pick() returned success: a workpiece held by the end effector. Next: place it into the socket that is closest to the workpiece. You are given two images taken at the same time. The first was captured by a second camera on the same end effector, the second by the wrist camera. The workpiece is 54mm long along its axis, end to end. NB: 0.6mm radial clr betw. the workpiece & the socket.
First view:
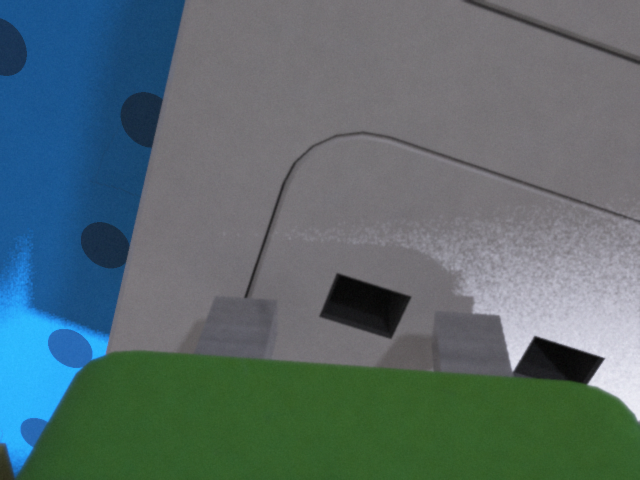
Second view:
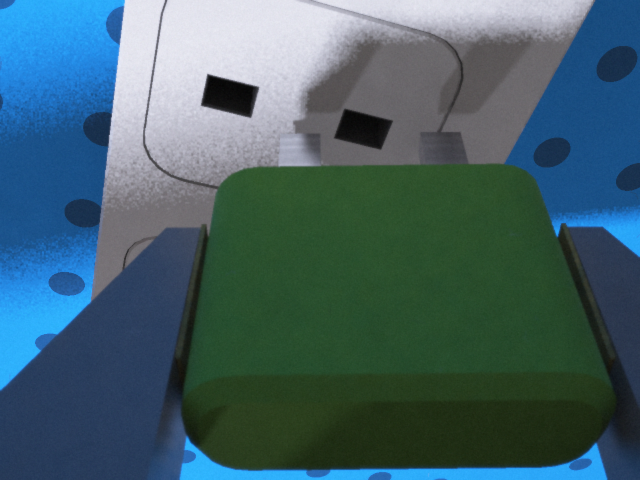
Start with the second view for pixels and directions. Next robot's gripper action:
Twist the workpiece 16.7 degrees clockwise, as seen from its tail end. Shift the workpiece 11.4 mm left and 3.7 mm closer to the camera. Then slide it straight in.

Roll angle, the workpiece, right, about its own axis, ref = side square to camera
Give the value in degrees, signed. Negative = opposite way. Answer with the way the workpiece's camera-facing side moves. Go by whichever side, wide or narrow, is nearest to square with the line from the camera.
+6.5
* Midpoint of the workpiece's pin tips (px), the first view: [355, 319]
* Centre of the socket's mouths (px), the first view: [462, 337]
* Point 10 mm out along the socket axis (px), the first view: [472, 401]
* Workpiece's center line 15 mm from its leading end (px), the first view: [347, 423]
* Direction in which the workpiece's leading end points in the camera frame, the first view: [0.08, -0.49, 0.87]
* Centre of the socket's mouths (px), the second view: [297, 113]
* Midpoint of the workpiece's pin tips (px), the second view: [369, 141]
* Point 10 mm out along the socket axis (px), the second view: [295, 149]
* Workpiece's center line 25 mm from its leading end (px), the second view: [379, 247]
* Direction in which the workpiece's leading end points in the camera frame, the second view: [0.00, -0.67, 0.74]
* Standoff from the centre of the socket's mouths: 2.9 mm
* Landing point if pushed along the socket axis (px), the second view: [368, 131]
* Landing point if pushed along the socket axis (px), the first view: [355, 303]

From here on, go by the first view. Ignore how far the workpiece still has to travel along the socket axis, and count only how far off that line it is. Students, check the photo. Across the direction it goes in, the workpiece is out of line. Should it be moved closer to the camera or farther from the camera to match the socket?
Farther

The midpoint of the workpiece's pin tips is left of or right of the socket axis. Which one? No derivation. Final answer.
Left

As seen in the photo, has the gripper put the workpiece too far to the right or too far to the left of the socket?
It has put it too far to the left.
